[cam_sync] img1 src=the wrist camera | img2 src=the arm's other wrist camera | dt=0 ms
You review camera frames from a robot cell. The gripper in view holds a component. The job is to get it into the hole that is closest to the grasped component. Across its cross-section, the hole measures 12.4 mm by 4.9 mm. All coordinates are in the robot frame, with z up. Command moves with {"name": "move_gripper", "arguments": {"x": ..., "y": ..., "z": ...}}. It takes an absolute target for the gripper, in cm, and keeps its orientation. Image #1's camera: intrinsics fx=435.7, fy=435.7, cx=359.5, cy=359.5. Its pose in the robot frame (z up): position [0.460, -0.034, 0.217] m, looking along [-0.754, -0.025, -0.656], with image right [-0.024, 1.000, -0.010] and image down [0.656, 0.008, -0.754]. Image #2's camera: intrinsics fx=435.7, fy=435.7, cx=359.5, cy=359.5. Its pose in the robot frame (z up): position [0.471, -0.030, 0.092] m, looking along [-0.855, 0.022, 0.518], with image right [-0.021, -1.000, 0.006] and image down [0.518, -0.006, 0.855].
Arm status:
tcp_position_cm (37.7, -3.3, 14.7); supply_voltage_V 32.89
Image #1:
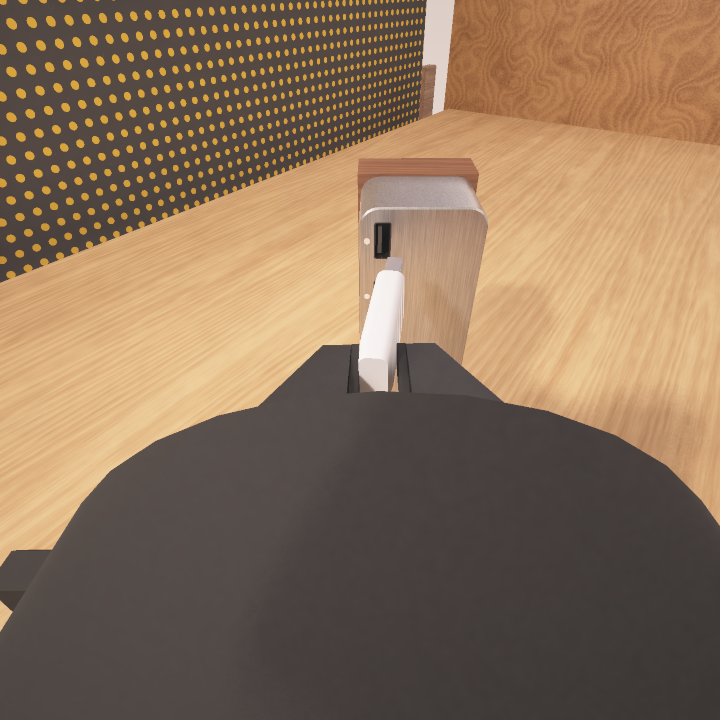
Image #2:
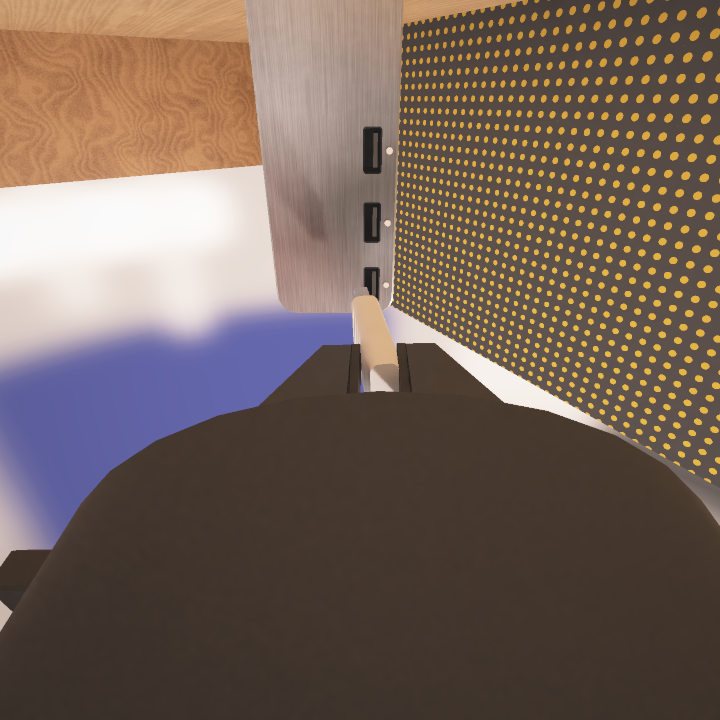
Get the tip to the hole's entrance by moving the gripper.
{"name": "move_gripper", "arguments": {"x": 35.7, "y": -3.7, "z": 14.8}}

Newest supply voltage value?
32.89 V
